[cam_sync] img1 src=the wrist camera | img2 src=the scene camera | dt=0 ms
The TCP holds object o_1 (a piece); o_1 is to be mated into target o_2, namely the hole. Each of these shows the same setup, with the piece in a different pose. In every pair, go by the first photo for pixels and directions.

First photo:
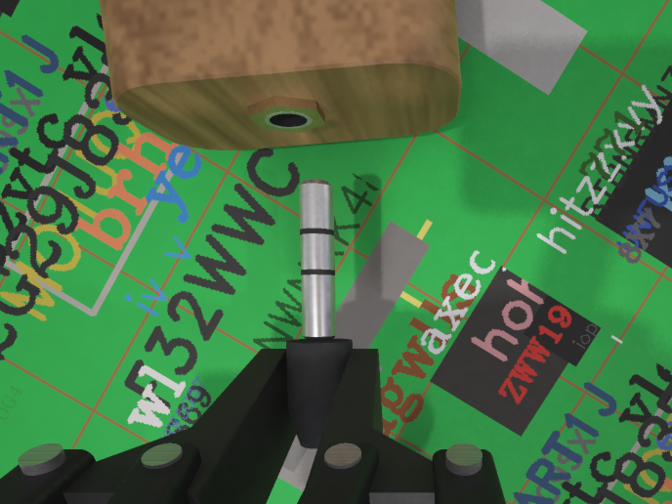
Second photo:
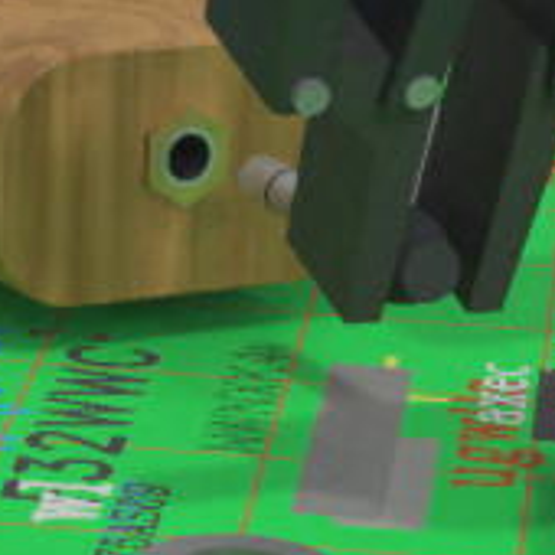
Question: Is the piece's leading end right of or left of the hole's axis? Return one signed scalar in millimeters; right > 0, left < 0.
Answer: 4

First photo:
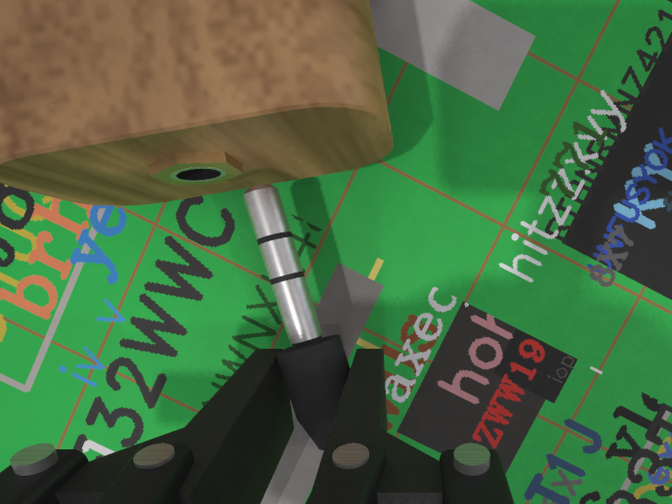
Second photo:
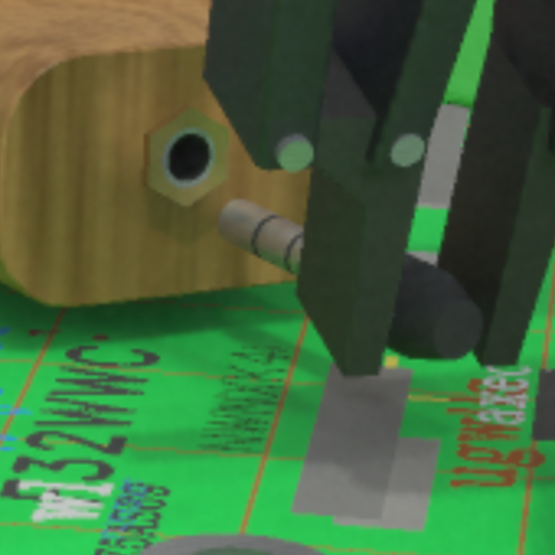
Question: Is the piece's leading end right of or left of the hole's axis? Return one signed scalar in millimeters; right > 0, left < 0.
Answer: 9
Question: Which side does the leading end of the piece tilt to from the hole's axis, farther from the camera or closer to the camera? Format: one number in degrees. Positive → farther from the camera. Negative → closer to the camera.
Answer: -1

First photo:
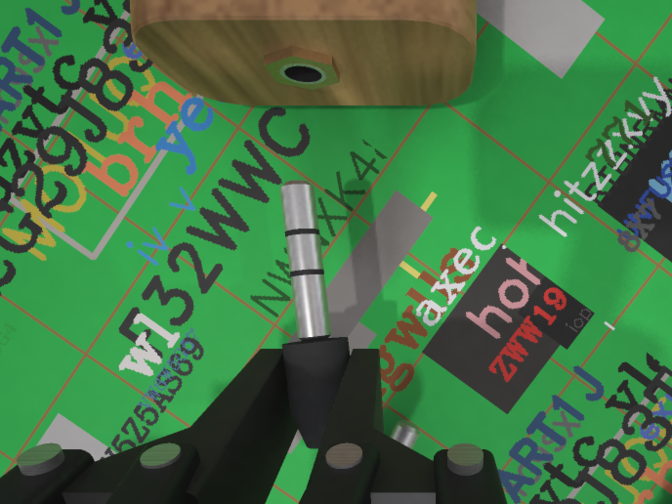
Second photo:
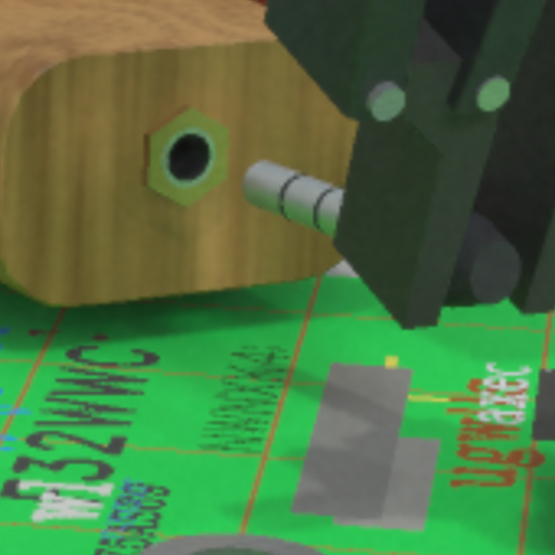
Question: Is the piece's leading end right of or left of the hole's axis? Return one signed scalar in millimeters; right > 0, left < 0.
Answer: -2
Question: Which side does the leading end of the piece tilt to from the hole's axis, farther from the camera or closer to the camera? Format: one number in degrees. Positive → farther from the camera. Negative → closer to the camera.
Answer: 2
